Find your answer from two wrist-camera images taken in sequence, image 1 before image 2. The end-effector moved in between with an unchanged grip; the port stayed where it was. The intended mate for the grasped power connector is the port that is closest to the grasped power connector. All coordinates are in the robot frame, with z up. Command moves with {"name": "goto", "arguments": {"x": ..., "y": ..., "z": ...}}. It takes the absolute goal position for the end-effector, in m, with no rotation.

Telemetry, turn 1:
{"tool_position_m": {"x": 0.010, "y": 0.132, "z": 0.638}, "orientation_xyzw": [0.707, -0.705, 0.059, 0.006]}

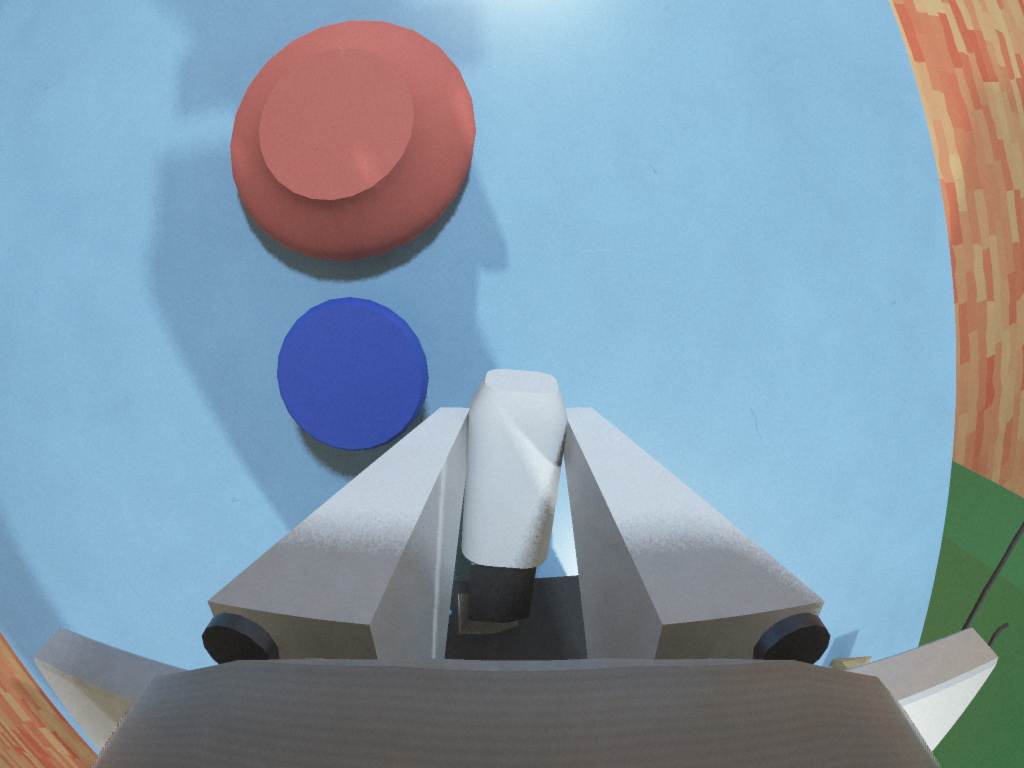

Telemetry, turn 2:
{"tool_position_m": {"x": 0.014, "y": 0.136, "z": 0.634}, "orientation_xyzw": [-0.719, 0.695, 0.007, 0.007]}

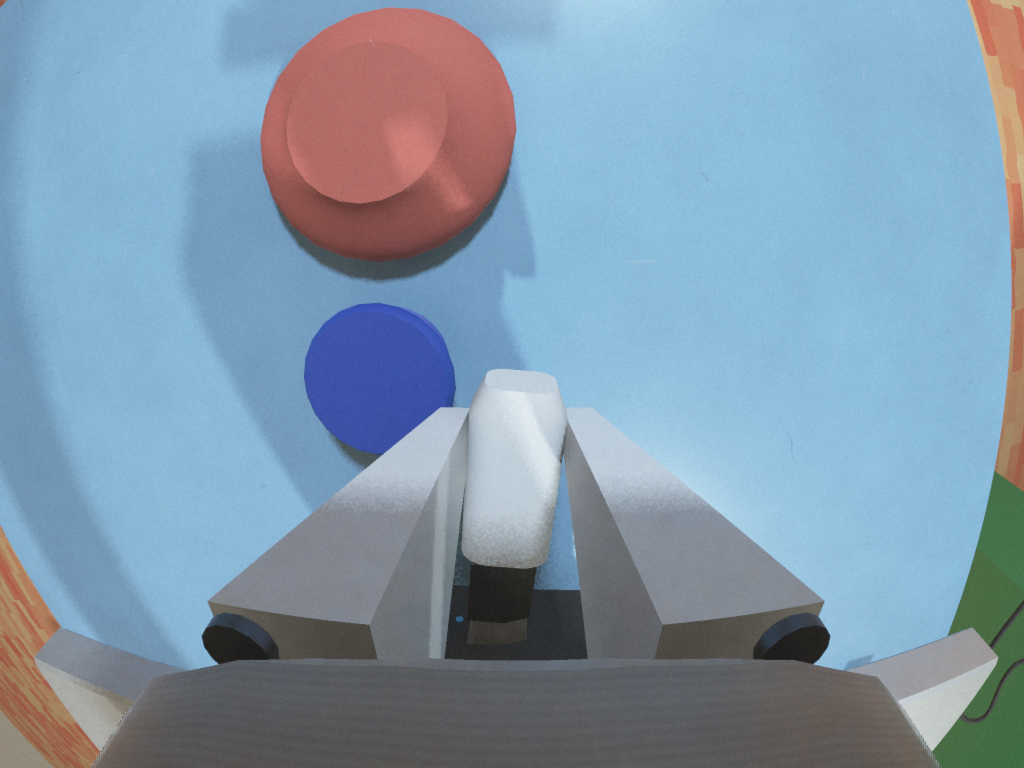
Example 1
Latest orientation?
[-0.719, 0.695, 0.007, 0.007]
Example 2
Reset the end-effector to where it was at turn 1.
{"name": "goto", "arguments": {"x": 0.010, "y": 0.132, "z": 0.638}}
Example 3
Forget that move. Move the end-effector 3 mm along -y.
{"name": "goto", "arguments": {"x": 0.014, "y": 0.133, "z": 0.634}}
